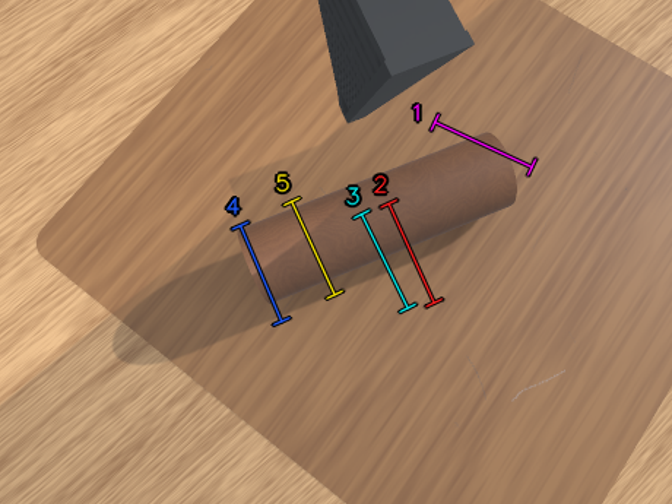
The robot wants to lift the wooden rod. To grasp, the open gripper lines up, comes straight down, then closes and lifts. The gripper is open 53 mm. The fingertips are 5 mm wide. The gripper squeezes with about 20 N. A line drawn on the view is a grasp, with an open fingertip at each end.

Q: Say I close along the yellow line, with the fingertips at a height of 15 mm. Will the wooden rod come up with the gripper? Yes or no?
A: Yes
